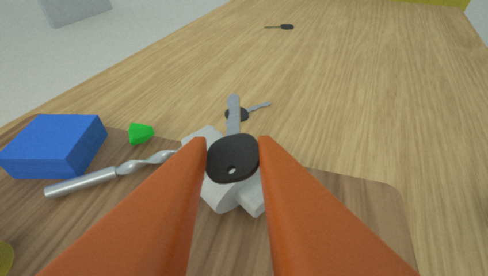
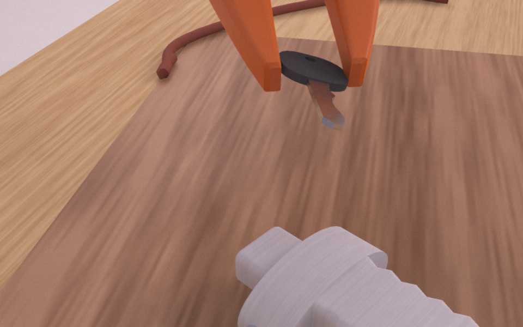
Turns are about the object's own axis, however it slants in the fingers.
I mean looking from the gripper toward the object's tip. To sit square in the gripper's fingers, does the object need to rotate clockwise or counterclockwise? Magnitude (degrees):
18° clockwise
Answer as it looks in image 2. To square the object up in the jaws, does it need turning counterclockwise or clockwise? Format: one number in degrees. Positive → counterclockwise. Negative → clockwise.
18
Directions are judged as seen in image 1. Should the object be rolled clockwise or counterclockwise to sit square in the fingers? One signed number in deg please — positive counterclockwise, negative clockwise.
-18
